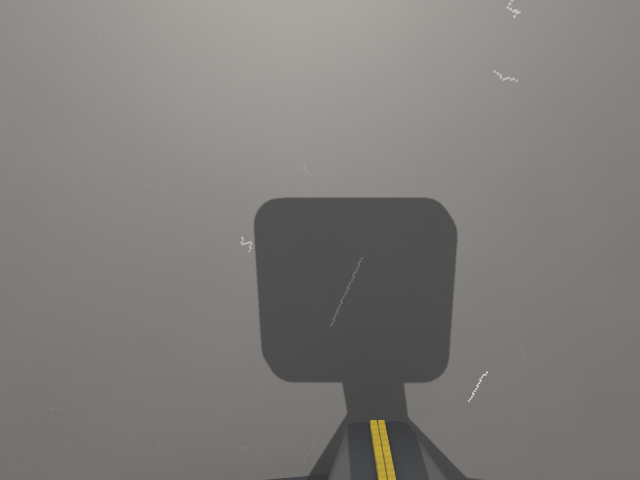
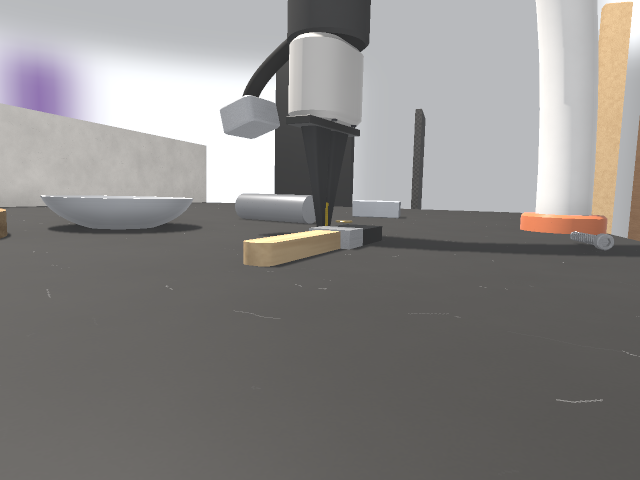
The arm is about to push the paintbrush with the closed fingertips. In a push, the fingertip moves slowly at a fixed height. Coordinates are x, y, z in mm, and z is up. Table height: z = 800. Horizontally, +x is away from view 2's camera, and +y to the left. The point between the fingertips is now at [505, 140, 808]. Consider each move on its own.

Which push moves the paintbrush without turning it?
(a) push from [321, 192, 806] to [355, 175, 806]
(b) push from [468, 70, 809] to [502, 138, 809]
(a)

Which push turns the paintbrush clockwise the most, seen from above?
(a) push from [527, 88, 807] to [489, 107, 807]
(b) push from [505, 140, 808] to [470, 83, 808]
(b)

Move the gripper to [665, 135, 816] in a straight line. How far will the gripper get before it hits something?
All the way

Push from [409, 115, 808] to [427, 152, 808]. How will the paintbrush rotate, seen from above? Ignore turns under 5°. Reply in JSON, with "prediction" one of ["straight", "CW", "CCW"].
{"prediction": "CW"}

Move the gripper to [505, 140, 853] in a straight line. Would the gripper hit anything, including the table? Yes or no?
No

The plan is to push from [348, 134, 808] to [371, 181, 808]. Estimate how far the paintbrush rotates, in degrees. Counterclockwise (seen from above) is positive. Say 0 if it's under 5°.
-13
